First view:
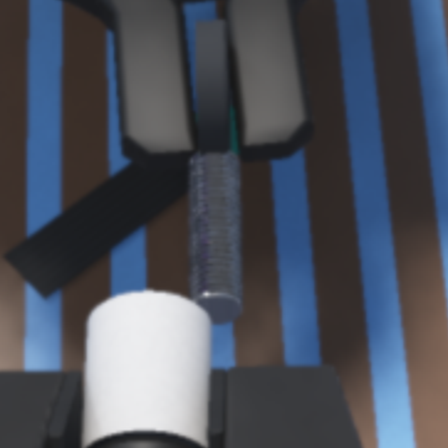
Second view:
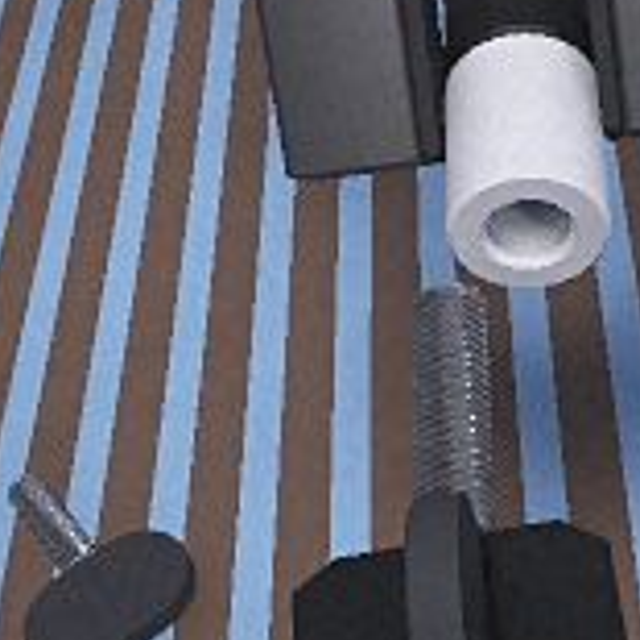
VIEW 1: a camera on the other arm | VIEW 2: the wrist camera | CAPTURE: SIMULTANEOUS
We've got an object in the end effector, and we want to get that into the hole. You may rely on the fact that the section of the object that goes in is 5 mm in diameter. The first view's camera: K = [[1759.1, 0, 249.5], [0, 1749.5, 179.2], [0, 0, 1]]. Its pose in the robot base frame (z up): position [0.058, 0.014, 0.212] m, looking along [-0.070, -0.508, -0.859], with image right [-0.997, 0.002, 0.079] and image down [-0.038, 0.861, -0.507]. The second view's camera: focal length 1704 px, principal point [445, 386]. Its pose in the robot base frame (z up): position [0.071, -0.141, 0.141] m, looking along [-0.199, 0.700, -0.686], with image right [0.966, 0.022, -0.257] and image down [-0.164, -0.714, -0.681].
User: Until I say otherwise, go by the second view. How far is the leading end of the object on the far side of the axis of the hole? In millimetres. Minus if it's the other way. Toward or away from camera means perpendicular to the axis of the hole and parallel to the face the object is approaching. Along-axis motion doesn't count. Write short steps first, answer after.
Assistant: The second view: tip at [449, 303], hole at [528, 234]
The first view: tip at [215, 310], hole at [150, 322]
Let g be the gap along the axis, d the offset away from the second view's camera, and s the offset to the right in the second view
s ≈ -5.4 mm
In the second view it looks 4.3 mm out along the axis: 0.72 g + 0.7 d + 0.02 s = 4.3
In the first view it looks 1.2 mm out along the axis: 0.86 g - 0.51 d - 0.11 s = 1.2
Solving: g = 2.8 mm, d = 3.5 mm
Answer: +3.5
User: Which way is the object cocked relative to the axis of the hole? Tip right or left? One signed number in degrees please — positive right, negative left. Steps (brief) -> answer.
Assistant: Tip at [449, 303]
20 mm back along its center line: [457, 570]
If it were straight, that would be at [449, 556]
The difference has a component of 6.8 px right
At about 16.78 px/mm, that's 6.8 / 16.78 = 0.4 mm
Its tail end leans asin(0.4 / 20) = 1° that way, so its tip points left
Answer: -1
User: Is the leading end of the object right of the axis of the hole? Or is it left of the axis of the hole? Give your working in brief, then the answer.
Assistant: Tip at [449, 303], hole at [528, 234]
Gap along the axis ≈ 2.8 mm
Pushed straight in, it lands at [448, 272]
Its miss has a component of 80.6 px left
Scale that way ≈ 14.96 px/mm
Offset = 80.6 / 14.96 = 5.4 mm
Answer: Left
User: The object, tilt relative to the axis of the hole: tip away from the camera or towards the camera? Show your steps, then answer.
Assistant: If it were straight, the object would be seen about 48° from end-on
It's seen about 53° from end-on
Its tail end leans 53 - 48 = 5° away from the camera, so its tip points towards the camera
Answer: Towards
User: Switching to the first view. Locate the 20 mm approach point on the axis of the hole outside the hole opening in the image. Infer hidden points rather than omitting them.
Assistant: [155, 144]
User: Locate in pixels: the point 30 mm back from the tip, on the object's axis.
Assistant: [214, 75]
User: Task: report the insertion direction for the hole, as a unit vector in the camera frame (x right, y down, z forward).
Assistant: [0.01, 0.81, -0.59]
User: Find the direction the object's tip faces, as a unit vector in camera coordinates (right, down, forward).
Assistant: [0.02, 0.76, -0.65]
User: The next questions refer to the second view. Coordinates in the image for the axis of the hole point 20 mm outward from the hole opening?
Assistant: [539, 481]
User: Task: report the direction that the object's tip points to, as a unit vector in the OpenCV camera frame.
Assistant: [-0.02, -0.82, 0.57]
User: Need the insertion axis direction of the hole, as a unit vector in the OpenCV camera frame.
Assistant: [0.00, -0.77, 0.63]
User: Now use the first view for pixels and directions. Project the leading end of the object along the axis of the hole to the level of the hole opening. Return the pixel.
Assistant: [215, 336]
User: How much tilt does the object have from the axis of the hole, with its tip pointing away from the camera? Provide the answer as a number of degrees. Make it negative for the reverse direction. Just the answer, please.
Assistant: -5
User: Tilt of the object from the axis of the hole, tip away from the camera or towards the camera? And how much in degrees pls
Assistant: Towards, 5°
